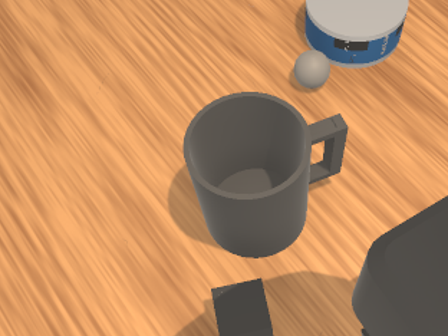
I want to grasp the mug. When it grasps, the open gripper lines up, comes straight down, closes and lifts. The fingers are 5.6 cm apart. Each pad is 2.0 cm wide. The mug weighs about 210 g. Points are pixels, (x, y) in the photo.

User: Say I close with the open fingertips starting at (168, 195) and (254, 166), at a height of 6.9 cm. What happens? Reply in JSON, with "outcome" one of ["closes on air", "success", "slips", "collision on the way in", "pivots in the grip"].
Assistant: {"outcome": "success"}
